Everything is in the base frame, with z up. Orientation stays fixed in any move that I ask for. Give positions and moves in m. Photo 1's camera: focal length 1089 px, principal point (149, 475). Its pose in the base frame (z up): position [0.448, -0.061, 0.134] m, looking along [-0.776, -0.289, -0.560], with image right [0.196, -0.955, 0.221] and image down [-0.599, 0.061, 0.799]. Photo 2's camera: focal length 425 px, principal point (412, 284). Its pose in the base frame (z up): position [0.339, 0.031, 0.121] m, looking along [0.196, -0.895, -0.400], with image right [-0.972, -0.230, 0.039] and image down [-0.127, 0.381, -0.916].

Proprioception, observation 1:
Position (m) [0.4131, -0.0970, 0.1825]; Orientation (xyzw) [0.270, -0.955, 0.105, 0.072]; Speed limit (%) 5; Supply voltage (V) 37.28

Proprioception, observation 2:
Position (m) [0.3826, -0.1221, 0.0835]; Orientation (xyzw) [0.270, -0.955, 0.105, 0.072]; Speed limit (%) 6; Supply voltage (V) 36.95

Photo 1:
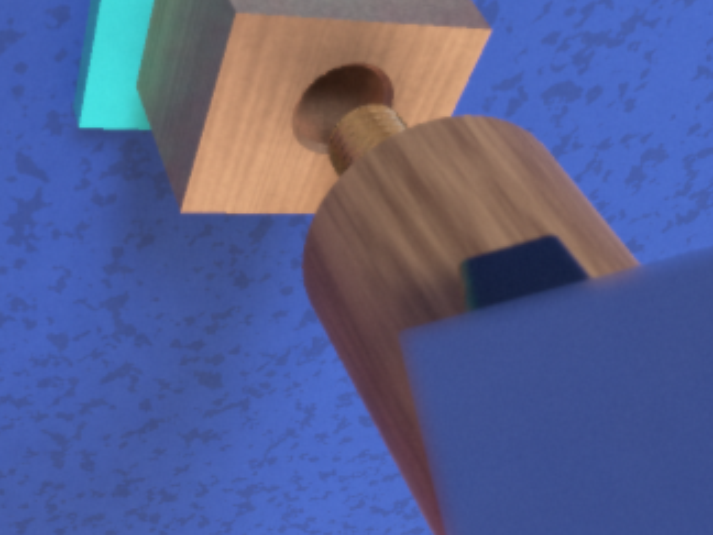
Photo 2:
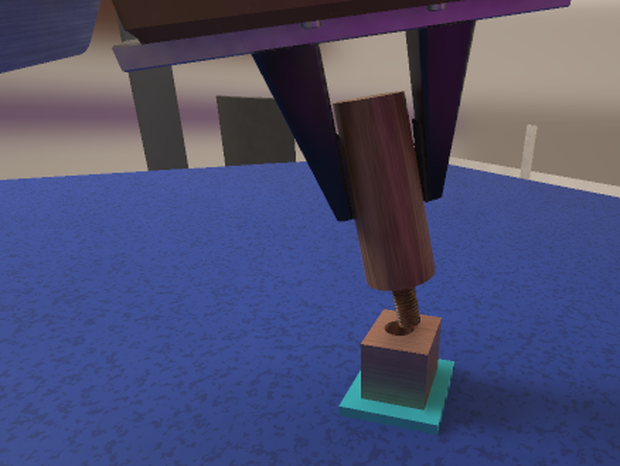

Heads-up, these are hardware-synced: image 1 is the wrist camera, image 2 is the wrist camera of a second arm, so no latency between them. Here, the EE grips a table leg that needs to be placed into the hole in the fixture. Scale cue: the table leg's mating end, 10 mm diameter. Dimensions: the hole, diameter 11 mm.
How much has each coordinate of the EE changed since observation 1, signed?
[-0.0305, -0.0251, -0.0990]

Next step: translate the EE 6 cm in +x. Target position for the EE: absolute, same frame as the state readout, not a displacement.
[0.4426, -0.1221, 0.0835]

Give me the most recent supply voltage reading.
36.95 V

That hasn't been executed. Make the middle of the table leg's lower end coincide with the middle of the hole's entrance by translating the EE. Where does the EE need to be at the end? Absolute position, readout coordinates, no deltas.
[0.3861, -0.1181, 0.0825]
